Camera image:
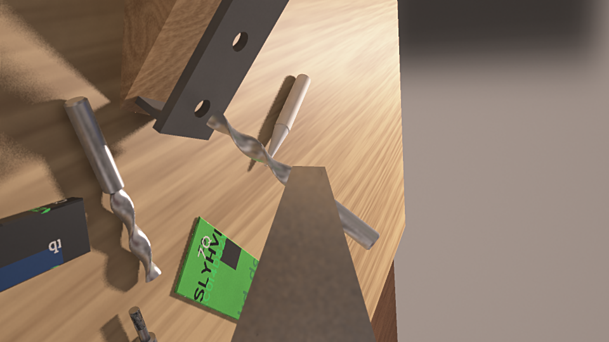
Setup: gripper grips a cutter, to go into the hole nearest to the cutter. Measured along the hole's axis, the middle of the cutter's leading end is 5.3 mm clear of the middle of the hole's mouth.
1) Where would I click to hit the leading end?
(212, 117)
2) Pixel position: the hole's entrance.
(202, 108)
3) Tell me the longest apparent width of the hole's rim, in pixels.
21 px
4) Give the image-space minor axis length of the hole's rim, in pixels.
12 px
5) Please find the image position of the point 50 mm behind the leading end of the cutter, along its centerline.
(317, 198)
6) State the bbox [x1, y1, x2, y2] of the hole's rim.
[194, 99, 210, 117]
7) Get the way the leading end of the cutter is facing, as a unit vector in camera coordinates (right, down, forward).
[-0.78, -0.60, 0.17]
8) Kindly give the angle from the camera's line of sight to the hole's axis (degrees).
57°
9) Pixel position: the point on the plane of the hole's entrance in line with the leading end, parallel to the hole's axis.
(203, 109)
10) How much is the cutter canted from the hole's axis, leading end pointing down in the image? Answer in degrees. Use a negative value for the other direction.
-1
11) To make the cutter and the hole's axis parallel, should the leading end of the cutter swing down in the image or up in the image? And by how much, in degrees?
down, 1°
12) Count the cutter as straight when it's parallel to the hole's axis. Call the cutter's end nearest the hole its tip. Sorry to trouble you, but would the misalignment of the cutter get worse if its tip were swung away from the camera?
No
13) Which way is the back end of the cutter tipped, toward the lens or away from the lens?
Away from the lens
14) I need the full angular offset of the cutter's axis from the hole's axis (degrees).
9°
